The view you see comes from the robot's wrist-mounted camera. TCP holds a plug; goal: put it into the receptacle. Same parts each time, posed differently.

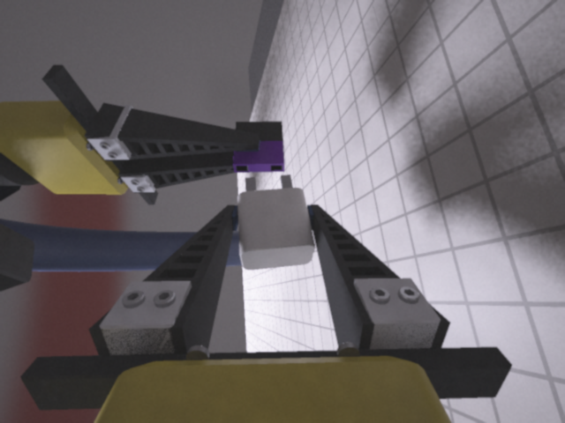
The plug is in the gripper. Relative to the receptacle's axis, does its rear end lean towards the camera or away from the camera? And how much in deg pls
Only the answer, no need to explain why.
Towards, 3°
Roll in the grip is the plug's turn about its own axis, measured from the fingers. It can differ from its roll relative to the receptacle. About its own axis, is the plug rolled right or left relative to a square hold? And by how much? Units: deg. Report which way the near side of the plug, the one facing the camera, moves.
0°
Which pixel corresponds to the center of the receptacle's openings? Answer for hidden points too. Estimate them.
(259, 168)
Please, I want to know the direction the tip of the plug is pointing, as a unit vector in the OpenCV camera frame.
[-0.12, -0.83, 0.55]

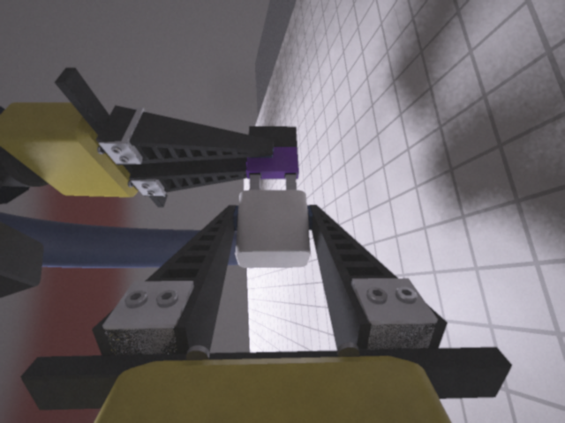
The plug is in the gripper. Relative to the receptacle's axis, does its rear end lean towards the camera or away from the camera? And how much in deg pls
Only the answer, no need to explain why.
0°
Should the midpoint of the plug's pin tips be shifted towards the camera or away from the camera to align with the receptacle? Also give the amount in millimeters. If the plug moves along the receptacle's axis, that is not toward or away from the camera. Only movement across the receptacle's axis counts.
0.0 mm
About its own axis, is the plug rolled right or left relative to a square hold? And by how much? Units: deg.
0°
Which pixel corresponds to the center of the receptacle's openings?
(272, 175)
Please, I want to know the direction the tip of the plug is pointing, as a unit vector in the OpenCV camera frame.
[-0.02, -0.86, 0.51]

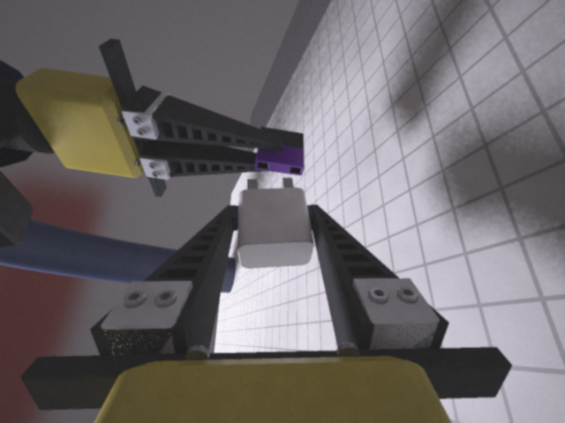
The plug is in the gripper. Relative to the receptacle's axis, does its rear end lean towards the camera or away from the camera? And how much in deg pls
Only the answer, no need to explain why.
Away, 1°
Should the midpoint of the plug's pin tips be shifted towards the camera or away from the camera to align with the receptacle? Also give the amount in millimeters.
Away, 0.7 mm
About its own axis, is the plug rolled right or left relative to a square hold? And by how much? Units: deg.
Right, 1°
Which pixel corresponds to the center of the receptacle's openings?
(279, 168)
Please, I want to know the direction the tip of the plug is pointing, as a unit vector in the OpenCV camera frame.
[-0.08, -0.77, 0.63]

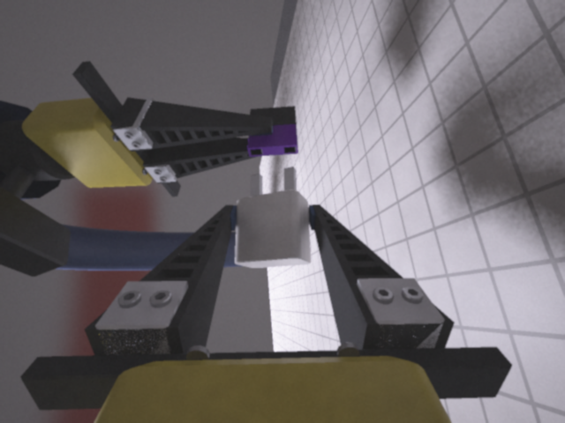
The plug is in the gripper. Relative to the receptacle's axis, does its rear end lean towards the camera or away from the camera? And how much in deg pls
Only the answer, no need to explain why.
Away, 14°
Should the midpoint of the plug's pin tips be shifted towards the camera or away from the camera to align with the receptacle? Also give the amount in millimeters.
Away, 2.3 mm
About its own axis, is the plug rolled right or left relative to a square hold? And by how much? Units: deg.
Left, 24°
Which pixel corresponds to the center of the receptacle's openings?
(273, 151)
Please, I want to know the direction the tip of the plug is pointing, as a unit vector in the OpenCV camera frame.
[-0.02, -0.95, 0.32]
